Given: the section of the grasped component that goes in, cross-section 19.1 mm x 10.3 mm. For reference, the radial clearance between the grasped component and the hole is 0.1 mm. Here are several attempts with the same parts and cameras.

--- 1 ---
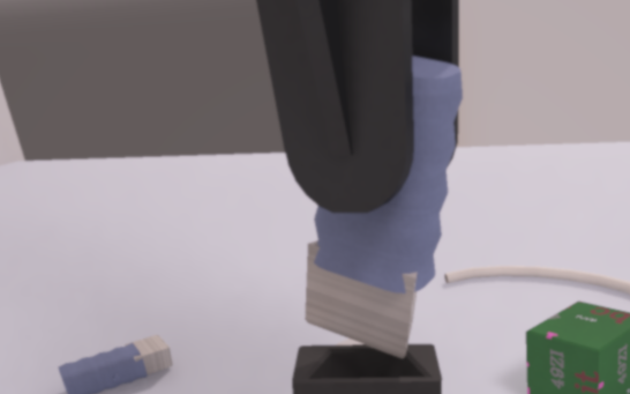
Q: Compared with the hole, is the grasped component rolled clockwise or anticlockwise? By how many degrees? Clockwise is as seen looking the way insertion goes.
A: clockwise, 28°
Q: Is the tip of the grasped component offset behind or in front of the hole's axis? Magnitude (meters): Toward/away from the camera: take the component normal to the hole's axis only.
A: behind, 0.0047 m
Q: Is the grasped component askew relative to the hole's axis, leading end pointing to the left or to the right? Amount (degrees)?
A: left, 5°
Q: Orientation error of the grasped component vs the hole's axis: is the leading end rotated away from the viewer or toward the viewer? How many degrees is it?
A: away, 10°
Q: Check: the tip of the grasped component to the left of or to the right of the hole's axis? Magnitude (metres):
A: right, 0.0003 m
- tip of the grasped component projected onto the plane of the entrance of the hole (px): (368, 350)

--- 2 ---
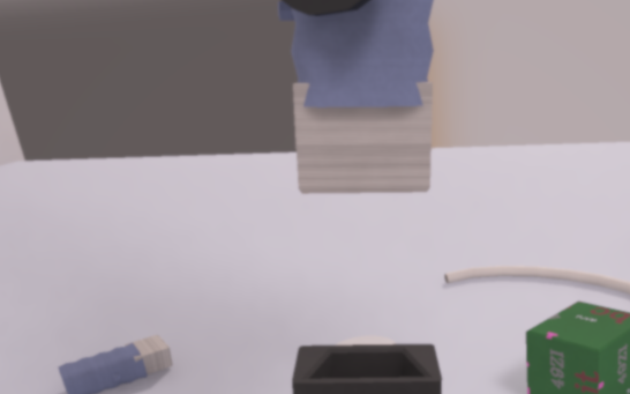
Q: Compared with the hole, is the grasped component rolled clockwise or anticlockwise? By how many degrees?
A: 0°
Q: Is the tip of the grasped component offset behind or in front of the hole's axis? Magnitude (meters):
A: in front, 0.0001 m
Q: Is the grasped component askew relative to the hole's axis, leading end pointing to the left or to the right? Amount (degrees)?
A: 0°
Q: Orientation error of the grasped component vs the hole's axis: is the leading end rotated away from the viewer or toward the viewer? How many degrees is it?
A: 0°
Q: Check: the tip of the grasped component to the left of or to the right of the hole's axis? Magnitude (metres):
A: 0.0000 m
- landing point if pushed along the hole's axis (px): (366, 362)

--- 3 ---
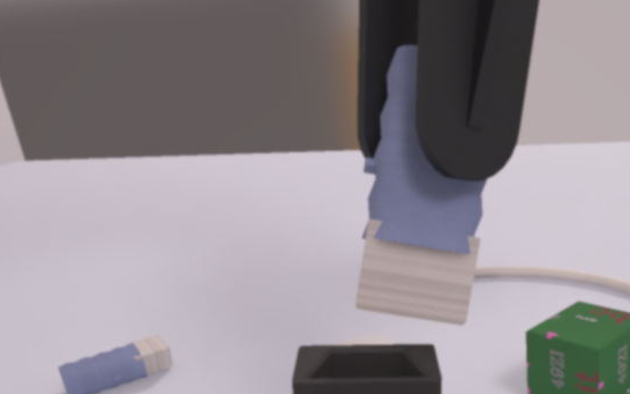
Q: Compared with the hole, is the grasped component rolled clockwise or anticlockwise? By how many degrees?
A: anticlockwise, 2°
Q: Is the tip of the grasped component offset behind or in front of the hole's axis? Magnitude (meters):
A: behind, 0.0078 m
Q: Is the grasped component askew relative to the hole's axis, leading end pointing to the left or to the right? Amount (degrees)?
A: left, 9°
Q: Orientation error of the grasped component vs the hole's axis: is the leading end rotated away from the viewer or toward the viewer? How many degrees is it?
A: toward, 18°
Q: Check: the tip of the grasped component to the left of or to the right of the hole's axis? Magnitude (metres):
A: right, 0.0068 m
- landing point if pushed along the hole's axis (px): (406, 343)

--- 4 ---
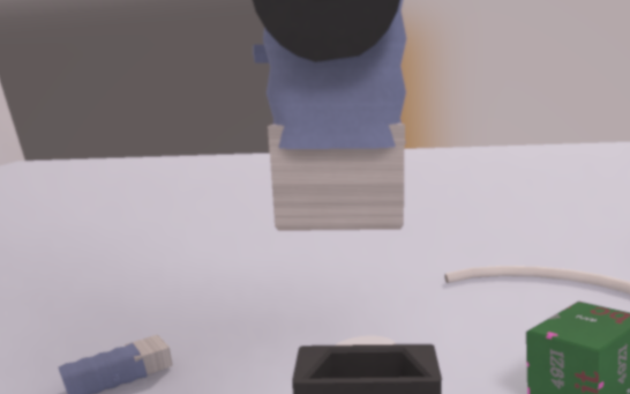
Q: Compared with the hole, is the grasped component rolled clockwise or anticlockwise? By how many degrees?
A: 0°
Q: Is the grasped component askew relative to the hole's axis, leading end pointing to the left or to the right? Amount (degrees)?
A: 0°
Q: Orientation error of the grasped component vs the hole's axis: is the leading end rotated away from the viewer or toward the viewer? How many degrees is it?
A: away, 1°
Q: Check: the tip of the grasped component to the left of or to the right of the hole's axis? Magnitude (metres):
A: left, 0.0038 m
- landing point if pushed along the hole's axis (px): (344, 362)

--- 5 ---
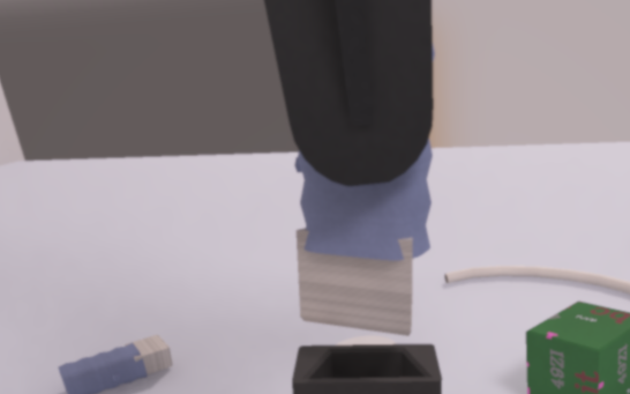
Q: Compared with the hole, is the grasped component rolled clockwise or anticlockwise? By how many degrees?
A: clockwise, 23°
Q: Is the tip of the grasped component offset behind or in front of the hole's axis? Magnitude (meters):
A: 0.0000 m
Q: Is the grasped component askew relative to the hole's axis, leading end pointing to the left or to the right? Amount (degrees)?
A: 0°
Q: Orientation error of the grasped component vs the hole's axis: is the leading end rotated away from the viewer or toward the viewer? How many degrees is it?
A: toward, 1°
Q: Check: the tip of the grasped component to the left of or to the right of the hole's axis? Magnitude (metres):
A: right, 0.0001 m
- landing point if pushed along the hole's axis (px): (367, 362)

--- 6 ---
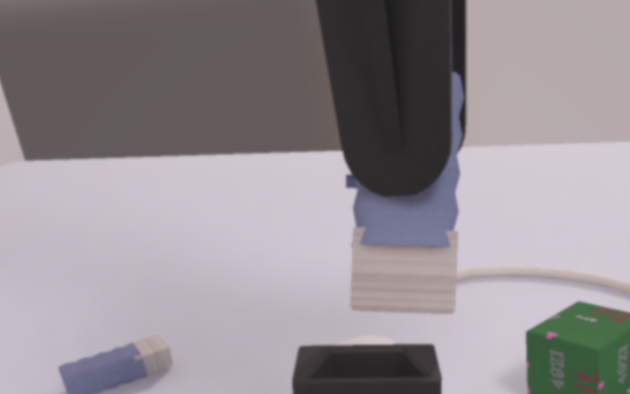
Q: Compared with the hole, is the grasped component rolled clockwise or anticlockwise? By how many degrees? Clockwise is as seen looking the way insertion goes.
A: clockwise, 1°
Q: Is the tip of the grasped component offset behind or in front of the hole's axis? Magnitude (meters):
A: behind, 0.0164 m
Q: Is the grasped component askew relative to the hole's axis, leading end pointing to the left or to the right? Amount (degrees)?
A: left, 2°
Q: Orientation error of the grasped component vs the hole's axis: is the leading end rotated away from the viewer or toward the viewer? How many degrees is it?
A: toward, 22°
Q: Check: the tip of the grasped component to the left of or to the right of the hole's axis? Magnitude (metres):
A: right, 0.0062 m
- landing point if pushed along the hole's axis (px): (401, 325)

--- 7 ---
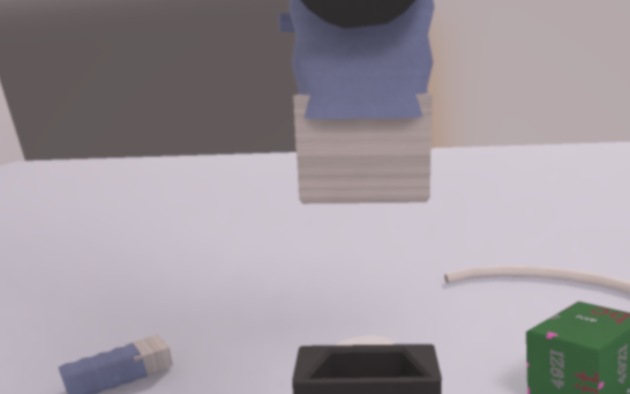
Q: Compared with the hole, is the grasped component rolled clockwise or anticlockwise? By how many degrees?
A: 0°
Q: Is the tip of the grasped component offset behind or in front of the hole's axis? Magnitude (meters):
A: 0.0000 m
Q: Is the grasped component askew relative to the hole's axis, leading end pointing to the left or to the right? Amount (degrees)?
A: 0°
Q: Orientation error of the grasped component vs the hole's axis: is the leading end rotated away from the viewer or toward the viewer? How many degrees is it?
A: 0°
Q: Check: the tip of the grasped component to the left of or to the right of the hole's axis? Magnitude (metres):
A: 0.0000 m
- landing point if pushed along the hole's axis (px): (366, 362)

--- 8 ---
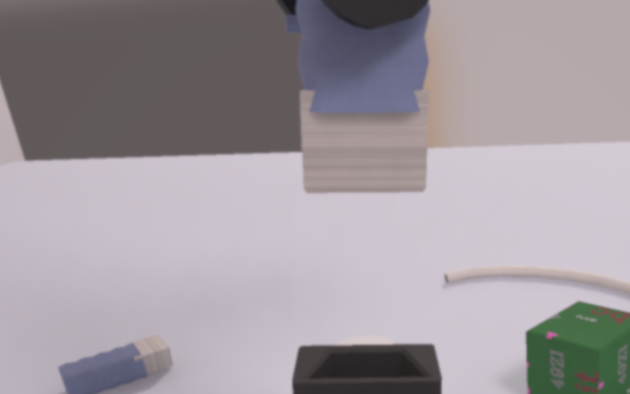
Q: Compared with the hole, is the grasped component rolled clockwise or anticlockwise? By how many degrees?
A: anticlockwise, 2°
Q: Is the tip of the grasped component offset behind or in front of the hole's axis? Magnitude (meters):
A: behind, 0.0073 m
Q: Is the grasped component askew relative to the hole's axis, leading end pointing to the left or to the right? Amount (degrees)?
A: left, 1°
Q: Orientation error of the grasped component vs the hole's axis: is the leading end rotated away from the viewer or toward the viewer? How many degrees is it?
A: toward, 2°
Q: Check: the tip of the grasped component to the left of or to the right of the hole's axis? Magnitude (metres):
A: left, 0.0001 m
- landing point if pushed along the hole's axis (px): (366, 344)
